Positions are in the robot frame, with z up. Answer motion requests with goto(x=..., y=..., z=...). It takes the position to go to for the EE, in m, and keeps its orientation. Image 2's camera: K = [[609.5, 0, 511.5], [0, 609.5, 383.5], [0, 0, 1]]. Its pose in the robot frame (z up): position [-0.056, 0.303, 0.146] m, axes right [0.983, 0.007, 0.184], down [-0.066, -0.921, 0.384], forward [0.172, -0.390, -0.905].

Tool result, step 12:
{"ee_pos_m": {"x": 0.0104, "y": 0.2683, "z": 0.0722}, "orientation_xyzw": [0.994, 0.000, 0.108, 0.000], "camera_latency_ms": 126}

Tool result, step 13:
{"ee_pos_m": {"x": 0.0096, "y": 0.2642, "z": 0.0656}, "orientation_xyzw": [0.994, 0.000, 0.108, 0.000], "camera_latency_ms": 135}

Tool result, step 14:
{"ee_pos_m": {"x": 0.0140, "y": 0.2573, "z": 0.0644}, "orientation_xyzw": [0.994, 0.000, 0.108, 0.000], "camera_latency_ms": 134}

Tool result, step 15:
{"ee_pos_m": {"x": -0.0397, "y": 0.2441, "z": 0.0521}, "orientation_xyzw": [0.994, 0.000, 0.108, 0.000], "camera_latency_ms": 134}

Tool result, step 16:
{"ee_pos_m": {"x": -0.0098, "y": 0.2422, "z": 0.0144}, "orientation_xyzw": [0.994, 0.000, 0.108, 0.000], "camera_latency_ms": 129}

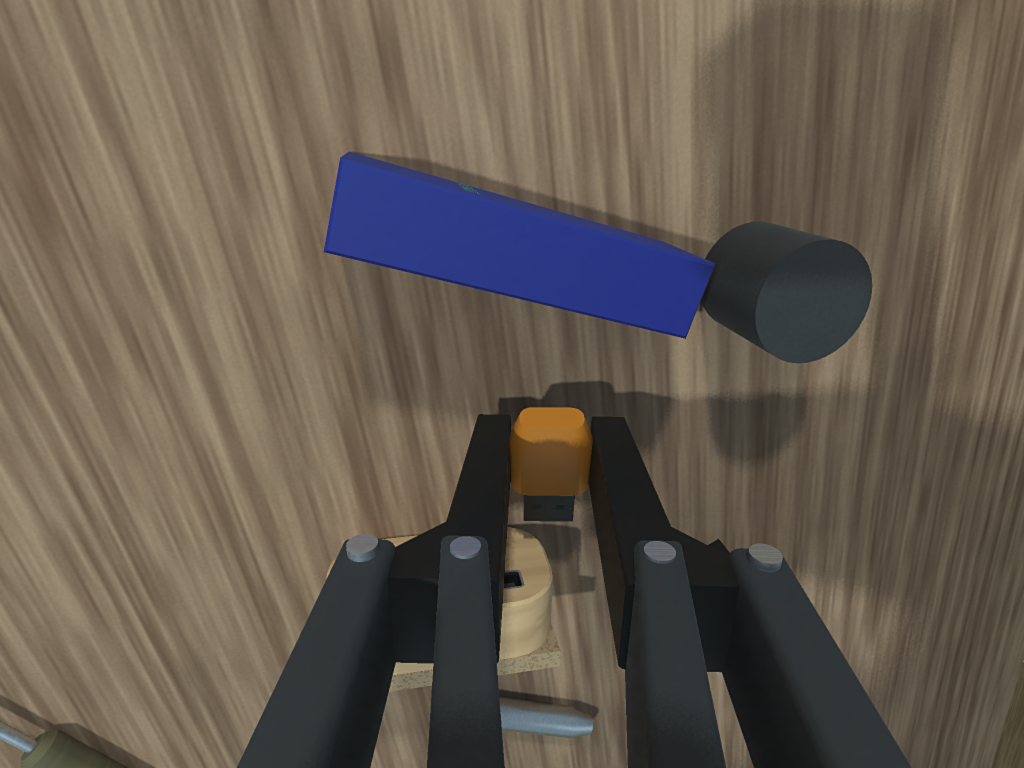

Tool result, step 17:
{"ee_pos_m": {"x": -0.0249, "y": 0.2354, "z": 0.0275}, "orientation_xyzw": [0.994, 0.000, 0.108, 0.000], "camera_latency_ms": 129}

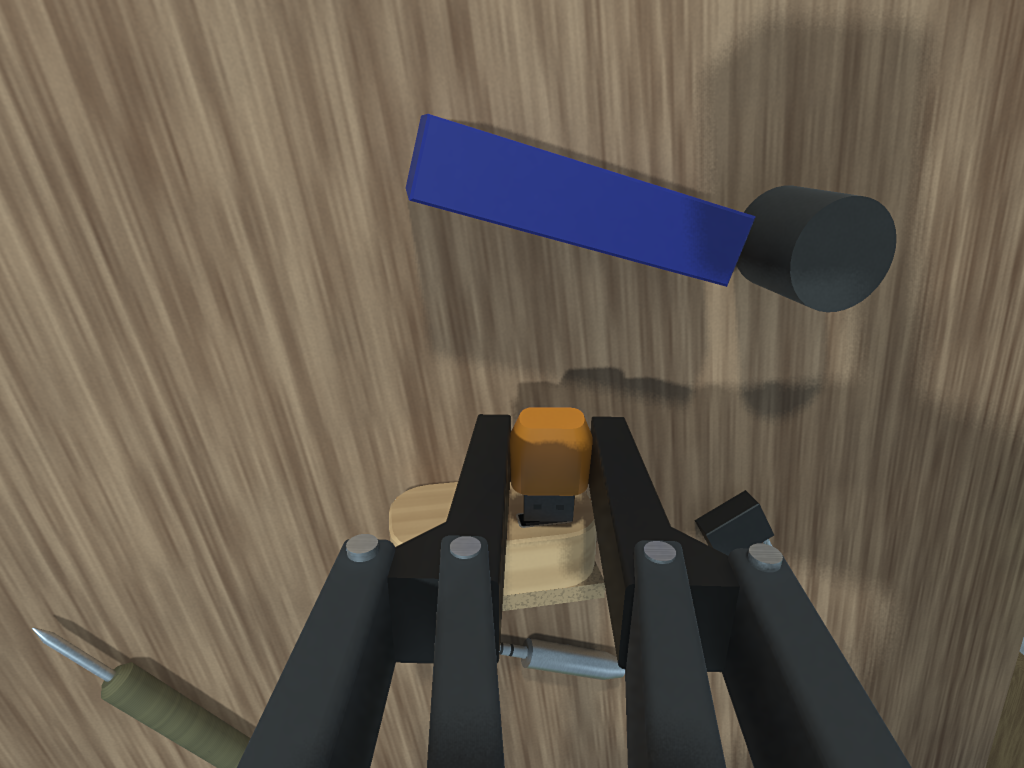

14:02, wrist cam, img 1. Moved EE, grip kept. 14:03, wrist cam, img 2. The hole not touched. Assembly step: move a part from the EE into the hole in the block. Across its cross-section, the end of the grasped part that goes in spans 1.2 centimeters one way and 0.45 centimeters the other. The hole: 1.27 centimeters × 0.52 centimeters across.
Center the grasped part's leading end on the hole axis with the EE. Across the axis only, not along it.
goto(x=-0.0250, y=0.2354, z=0.0243)
